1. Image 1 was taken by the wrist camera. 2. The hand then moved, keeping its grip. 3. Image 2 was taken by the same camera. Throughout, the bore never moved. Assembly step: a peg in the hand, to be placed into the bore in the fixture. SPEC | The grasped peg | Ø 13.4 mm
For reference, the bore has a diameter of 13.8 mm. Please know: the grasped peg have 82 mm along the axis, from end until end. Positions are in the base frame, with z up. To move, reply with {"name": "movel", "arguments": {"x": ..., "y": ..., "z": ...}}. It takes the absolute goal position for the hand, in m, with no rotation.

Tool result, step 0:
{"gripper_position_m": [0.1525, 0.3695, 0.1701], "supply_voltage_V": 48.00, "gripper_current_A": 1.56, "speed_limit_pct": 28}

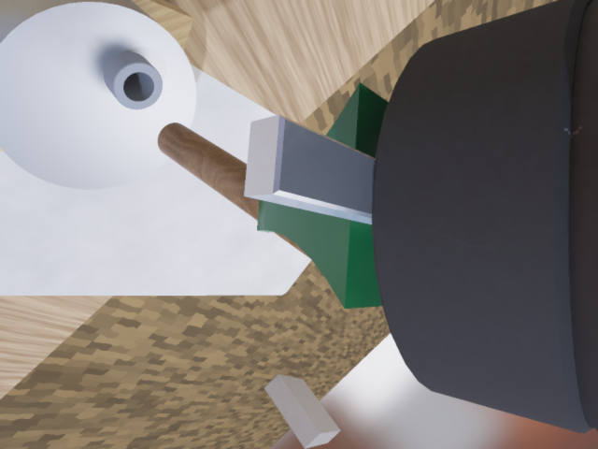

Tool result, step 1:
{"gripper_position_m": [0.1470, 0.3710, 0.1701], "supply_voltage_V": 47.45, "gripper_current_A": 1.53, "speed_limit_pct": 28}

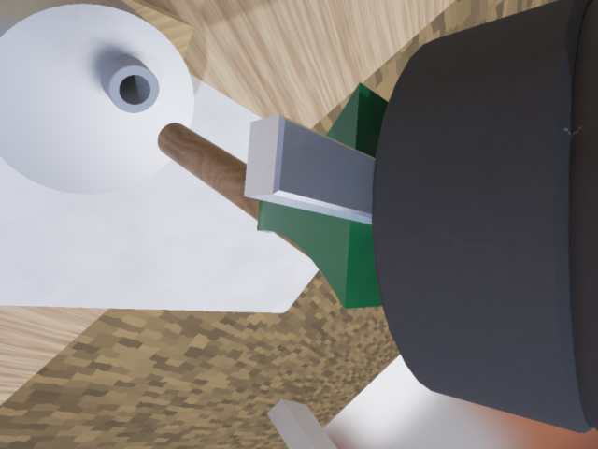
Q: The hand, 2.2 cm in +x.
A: {"name": "movel", "arguments": {"x": 0.1690, "y": 0.3710, "z": 0.1701}}
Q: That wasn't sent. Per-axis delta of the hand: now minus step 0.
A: [-0.0055, 0.0015, 0.0000]
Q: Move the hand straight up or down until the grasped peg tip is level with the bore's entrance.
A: {"name": "movel", "arguments": {"x": 0.1470, "y": 0.3710, "z": 0.1255}}
